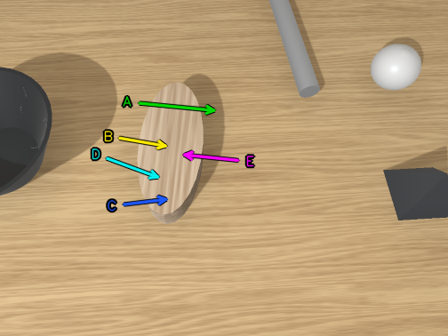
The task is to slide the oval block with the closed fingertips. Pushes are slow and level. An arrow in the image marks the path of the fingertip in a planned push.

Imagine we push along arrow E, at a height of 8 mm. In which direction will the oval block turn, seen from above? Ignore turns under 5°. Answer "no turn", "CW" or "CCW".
no turn
